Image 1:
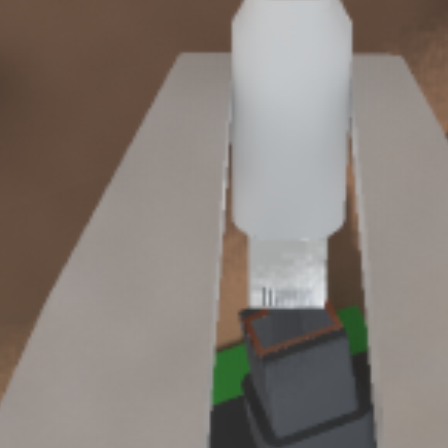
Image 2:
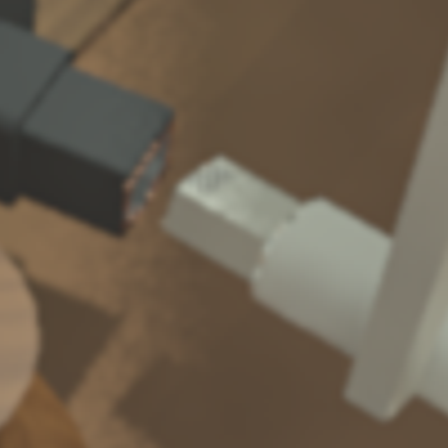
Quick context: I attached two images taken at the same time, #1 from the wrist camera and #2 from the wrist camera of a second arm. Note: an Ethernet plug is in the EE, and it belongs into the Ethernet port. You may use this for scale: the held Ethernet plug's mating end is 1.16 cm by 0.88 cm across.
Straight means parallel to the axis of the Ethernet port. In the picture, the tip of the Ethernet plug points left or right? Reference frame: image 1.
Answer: left
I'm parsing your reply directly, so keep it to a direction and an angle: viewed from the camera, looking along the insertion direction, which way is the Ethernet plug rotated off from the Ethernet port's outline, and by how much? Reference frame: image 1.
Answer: clockwise 18°
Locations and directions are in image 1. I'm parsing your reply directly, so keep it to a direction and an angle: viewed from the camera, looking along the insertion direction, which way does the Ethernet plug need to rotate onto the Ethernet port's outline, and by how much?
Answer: counterclockwise 18°
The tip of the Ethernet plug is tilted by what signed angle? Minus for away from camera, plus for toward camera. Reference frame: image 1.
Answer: +2°
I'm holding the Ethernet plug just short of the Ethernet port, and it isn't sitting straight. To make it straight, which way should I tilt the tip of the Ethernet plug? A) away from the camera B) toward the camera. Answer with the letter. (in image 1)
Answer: A
